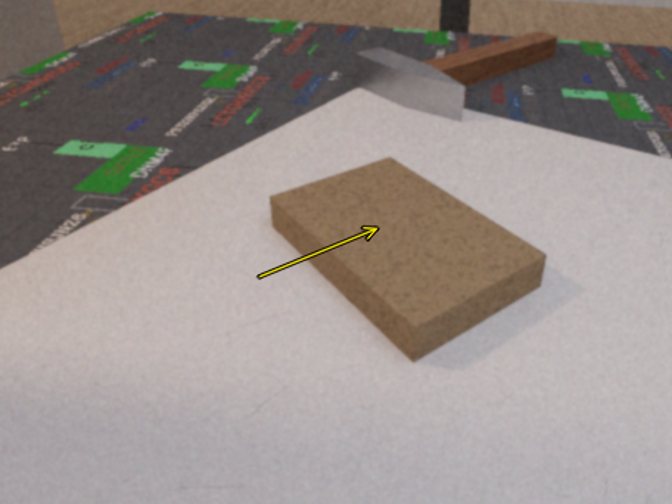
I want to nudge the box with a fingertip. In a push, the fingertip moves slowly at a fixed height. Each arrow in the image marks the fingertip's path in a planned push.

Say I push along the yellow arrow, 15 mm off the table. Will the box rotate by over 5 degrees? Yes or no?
Yes
